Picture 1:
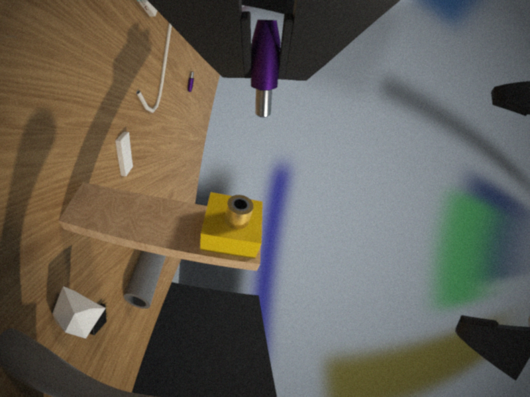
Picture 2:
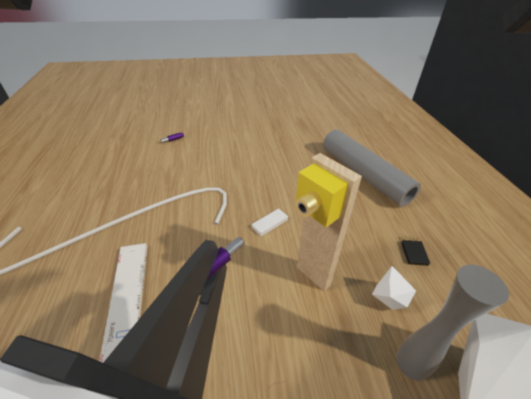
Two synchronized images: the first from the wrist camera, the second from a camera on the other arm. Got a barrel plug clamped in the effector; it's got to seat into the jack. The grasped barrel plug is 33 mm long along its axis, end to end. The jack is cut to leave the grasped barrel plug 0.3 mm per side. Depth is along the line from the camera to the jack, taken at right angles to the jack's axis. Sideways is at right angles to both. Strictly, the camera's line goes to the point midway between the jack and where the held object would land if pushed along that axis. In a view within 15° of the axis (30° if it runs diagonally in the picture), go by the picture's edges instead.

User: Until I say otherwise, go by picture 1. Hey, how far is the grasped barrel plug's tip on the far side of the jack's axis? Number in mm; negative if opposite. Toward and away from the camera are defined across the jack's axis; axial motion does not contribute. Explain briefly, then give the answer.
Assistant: Picture 1: tip at x=263, y=115, jack at x=240, y=204
Picture 2: tip at x=242, y=239, jack at x=302, y=208
Let g be the gap along the axis, d the offset away from picture 1's camera, and s the offset to the right in picture 1
s ≈ -0.3 mm
In picture 1 it looks 31.9 mm out along the axis: 0.68 g + 0.73 d = 31.9
In picture 2 it looks -3.7 mm across the axis (down is positive): -0.89 d - 0.46 s = -3.7
Solving: g = 42.3 mm, d = 4.3 mm
Final answer: 4.3

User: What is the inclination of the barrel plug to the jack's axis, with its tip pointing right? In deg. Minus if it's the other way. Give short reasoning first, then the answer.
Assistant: Tip at x=263, y=115
30 mm back along its center line: x=266, y=29
If it were straight, that would be at x=286, y=32
The difference has a component of 20.2 px left
At about 3.35 px/mm, that's 20.2 / 3.35 = 6.0 mm
Its back end leans asin(6.0 / 30) = 12° that way, so its tip points right
Final answer: 12

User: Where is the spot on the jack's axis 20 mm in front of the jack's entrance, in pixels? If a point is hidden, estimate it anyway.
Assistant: x=249, y=170

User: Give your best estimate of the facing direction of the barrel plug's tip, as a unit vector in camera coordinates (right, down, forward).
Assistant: [-0.04, 0.70, 0.71]

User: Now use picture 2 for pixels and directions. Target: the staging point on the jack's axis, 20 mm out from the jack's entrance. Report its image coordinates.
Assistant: x=278, y=224

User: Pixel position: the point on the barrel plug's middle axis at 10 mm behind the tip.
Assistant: x=227, y=251

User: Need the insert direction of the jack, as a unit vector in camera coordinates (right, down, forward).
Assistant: [0.74, -0.44, 0.52]

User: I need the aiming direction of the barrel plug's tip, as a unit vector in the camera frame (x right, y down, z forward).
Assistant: [0.74, -0.57, 0.36]

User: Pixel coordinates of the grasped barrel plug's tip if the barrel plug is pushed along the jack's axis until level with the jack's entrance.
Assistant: x=297, y=204

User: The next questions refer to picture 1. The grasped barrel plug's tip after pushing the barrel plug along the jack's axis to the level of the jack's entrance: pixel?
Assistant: x=241, y=197
